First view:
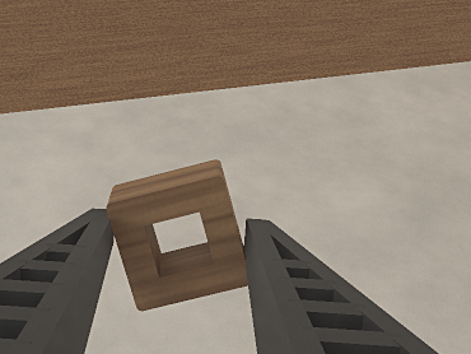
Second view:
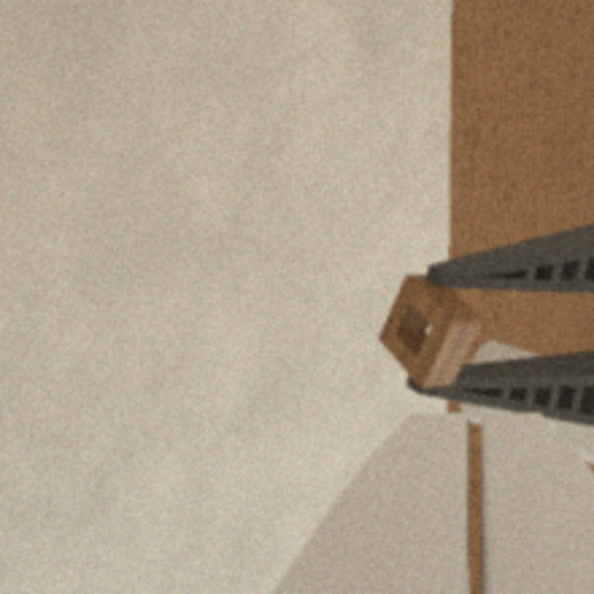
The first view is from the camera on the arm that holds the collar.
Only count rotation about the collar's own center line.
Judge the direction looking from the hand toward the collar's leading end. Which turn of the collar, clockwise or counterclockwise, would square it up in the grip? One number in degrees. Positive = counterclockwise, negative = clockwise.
-19

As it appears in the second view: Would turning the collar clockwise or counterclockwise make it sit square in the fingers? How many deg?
counterclockwise, 19°

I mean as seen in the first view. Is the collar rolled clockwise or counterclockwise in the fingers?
counterclockwise

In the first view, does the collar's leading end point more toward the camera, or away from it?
away

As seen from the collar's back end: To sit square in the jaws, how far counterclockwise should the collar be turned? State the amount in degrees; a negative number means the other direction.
-19
